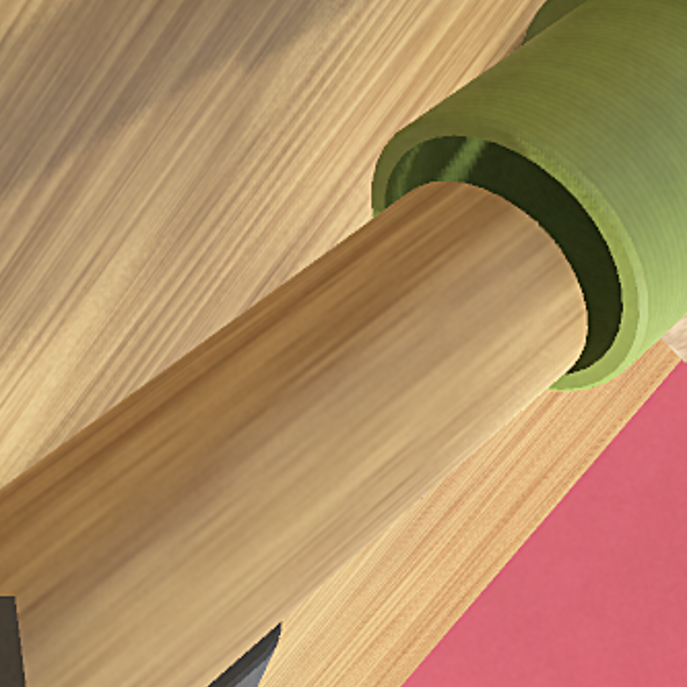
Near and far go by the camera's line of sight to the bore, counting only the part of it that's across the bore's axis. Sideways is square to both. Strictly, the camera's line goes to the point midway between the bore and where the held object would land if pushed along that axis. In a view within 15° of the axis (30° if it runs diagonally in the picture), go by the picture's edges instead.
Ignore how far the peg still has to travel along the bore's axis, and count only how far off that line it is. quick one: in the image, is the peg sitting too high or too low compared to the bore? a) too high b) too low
b
